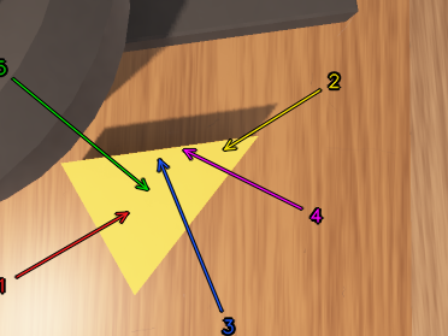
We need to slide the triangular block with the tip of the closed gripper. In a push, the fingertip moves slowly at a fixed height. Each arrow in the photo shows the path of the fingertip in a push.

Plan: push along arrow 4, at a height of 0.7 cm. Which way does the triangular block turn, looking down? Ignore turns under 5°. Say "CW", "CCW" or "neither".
CCW
